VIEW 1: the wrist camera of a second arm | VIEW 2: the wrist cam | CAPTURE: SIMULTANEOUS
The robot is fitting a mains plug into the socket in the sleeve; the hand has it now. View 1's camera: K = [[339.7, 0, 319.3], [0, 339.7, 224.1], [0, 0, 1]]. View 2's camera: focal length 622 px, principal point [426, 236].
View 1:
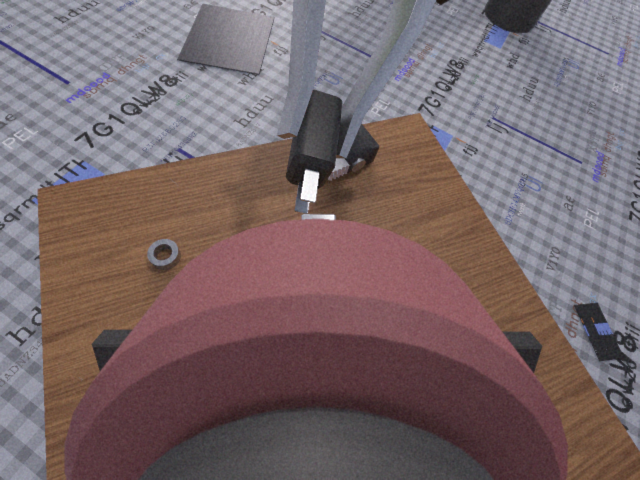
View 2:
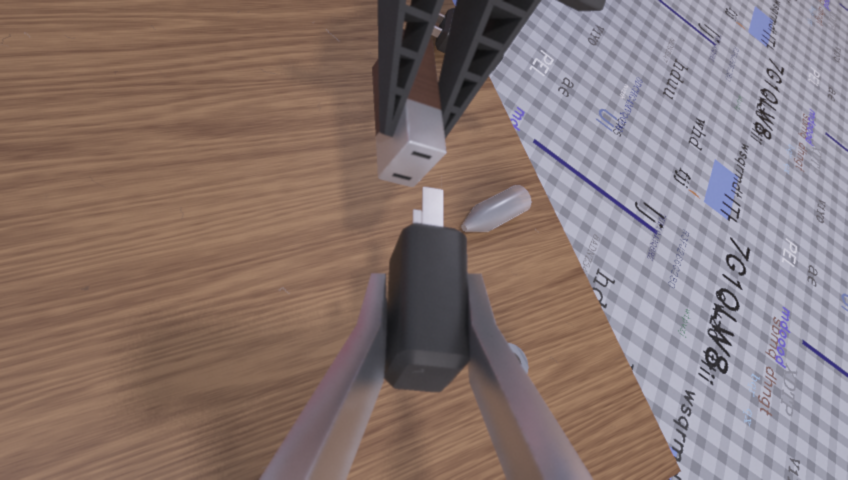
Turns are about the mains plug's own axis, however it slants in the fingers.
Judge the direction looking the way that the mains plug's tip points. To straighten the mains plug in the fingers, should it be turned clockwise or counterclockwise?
Counterclockwise
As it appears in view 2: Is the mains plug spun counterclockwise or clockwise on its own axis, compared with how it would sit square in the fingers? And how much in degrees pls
Clockwise, 14°
